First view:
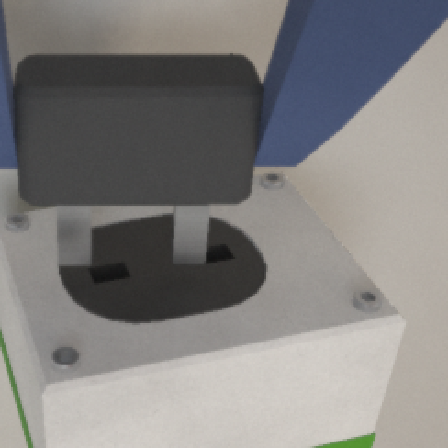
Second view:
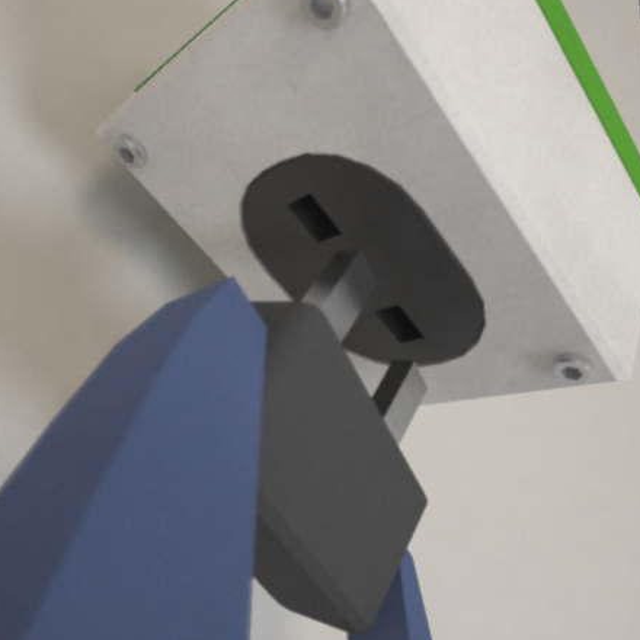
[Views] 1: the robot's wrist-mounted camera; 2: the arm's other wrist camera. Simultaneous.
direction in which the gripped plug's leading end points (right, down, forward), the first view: [0.00, 0.80, 0.60]
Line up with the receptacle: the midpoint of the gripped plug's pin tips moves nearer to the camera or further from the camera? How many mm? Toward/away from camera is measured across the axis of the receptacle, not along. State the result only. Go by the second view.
nearer, 2.1 mm
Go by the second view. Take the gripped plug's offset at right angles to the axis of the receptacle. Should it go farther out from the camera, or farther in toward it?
Farther in toward the camera, 2.1 mm.
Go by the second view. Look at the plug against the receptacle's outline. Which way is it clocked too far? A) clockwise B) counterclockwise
A
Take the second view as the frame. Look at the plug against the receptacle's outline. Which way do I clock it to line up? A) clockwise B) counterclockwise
B
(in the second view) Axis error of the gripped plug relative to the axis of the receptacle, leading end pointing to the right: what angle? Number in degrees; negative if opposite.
+3
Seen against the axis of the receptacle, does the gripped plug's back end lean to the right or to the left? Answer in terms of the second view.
left
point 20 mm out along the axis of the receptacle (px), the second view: [301, 372]
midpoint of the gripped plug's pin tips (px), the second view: [387, 321]
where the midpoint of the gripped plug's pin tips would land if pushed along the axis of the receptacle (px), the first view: [130, 275]
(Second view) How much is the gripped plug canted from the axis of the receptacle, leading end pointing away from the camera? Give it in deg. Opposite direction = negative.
-1
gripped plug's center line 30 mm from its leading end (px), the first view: [135, 119]
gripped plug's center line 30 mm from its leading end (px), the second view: [289, 485]
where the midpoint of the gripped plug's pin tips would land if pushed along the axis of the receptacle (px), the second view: [395, 304]
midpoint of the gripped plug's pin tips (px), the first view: [130, 260]
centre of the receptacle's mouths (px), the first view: [161, 263]
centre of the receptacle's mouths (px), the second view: [358, 274]
